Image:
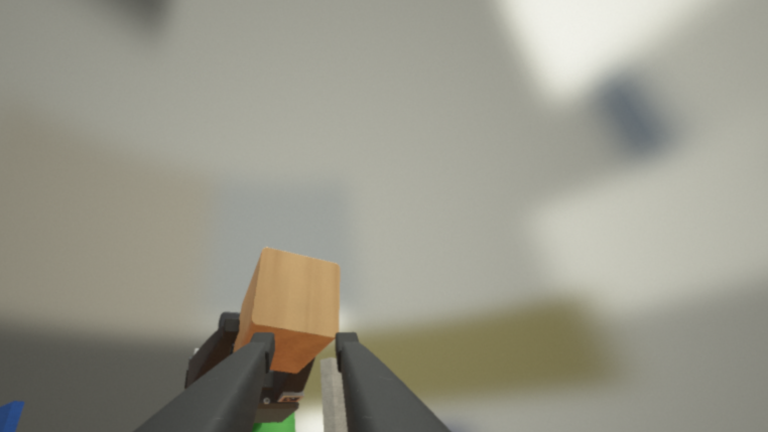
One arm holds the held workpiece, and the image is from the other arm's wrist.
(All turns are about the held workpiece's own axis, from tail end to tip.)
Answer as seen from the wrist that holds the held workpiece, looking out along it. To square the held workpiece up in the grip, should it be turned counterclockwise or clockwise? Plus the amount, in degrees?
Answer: Clockwise, 7 degrees
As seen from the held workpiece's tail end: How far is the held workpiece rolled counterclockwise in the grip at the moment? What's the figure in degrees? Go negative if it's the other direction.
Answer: 7
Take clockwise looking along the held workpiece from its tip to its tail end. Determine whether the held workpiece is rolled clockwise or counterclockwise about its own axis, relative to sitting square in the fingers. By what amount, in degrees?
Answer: Clockwise, 7 degrees
